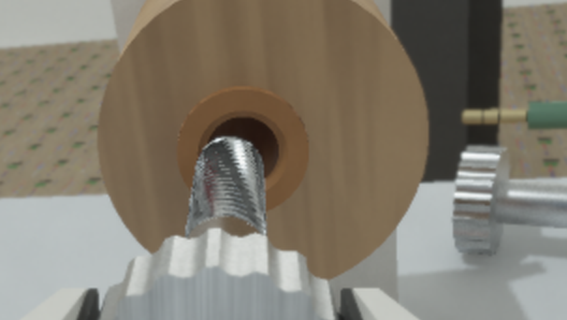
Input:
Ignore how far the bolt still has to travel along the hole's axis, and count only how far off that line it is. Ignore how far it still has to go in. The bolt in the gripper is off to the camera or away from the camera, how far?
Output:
Away from the camera, 2 mm.
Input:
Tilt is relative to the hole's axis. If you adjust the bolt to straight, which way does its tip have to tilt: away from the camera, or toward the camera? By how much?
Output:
Toward the camera, 1.6 degrees
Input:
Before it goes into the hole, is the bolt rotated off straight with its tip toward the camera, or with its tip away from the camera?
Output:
It's rotated with its tip away from the camera.
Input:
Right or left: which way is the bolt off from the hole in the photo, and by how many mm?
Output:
Left, 3 mm
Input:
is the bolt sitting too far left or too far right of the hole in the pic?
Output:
too far left
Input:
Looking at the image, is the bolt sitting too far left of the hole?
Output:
Yes
